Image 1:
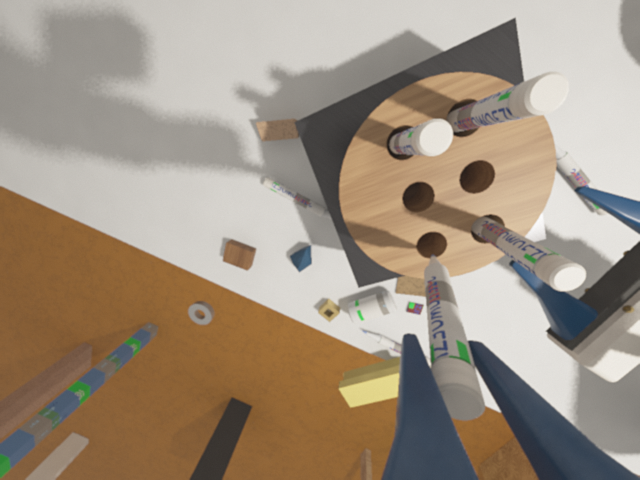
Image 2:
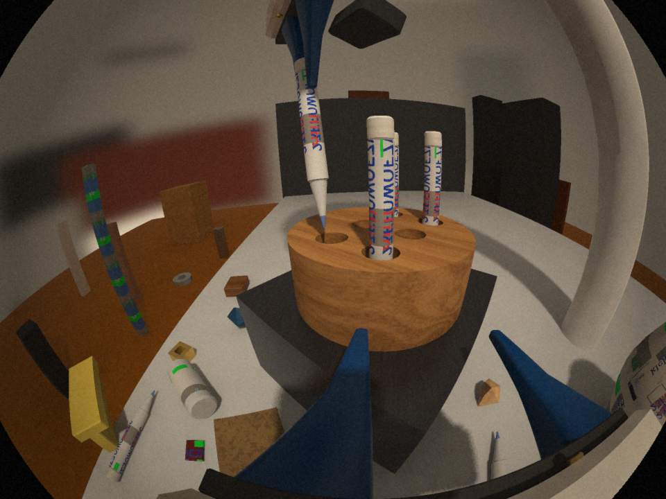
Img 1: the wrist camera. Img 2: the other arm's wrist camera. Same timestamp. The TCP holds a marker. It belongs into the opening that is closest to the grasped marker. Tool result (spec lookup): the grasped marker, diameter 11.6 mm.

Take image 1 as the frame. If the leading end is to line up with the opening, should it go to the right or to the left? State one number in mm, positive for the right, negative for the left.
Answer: 0
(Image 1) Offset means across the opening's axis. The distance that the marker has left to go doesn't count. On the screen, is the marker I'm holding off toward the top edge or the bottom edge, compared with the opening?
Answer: bottom
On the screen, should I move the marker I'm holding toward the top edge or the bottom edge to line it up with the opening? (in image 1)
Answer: top
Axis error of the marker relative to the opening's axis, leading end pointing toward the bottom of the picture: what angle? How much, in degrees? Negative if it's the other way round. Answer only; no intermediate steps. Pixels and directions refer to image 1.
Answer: 1
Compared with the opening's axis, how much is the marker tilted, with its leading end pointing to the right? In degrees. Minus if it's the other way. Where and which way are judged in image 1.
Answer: 12
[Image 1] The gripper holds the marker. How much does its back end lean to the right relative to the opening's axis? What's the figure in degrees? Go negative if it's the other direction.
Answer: -12
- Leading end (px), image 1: [432, 255]
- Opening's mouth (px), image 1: [431, 245]
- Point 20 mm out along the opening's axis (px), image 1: [441, 258]
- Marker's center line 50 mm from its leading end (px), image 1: [439, 296]
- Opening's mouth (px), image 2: [331, 237]
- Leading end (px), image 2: [324, 227]
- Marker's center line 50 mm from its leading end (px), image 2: [313, 139]
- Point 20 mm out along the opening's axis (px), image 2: [329, 203]
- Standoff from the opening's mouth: 7 mm
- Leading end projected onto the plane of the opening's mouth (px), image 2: [324, 238]
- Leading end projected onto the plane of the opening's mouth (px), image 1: [429, 251]
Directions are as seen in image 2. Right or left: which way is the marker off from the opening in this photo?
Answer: It's off to the left.
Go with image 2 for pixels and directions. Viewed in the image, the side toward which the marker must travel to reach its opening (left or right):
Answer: Right
